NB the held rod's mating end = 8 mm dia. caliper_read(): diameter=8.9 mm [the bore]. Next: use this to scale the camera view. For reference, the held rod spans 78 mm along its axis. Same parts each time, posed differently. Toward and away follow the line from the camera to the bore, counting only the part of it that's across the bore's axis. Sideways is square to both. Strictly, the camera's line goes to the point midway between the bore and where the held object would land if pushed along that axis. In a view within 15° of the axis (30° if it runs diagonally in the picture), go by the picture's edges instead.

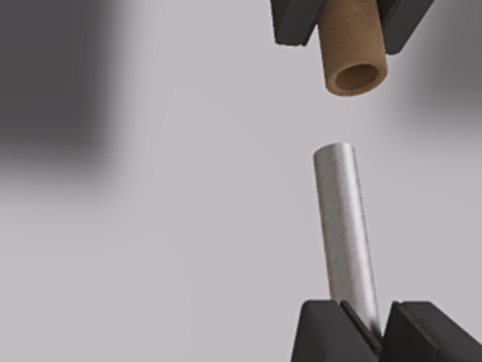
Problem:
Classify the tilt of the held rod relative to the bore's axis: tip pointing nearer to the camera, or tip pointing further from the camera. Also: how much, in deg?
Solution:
0°
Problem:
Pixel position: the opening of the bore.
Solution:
(356, 79)
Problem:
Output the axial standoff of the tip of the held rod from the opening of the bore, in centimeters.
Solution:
2.26 cm

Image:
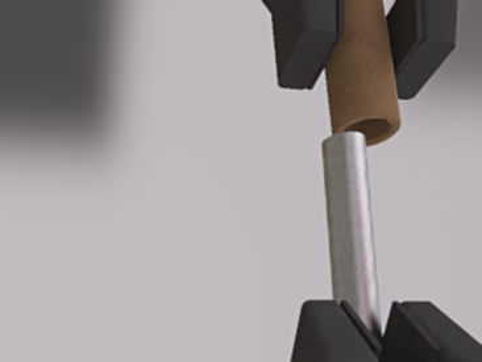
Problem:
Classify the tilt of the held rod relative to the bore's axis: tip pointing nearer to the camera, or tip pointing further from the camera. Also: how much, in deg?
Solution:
Nearer, 4°
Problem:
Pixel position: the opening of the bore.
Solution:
(366, 132)
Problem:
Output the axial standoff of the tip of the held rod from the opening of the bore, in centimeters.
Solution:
0.43 cm

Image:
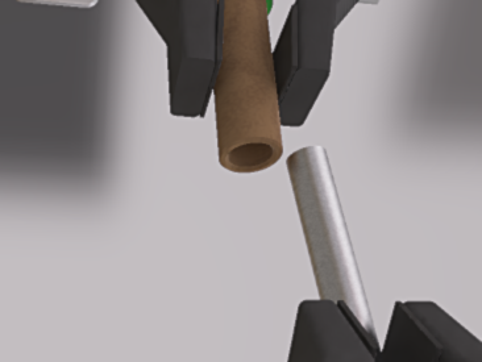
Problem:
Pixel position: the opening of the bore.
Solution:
(250, 157)
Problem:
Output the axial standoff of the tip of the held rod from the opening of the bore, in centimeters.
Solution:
0.06 cm
